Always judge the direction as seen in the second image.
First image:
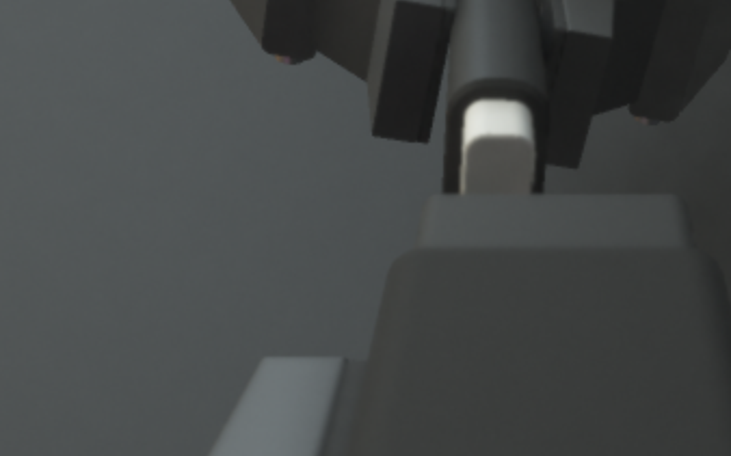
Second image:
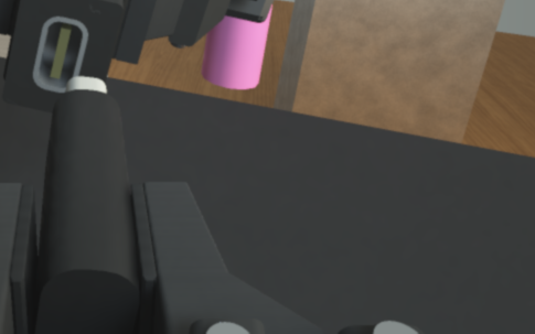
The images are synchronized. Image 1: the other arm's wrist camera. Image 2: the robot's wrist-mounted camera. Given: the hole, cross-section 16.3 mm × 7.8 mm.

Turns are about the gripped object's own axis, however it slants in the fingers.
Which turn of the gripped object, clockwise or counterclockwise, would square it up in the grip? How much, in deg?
counterclockwise, 8°
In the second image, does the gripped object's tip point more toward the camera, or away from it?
away
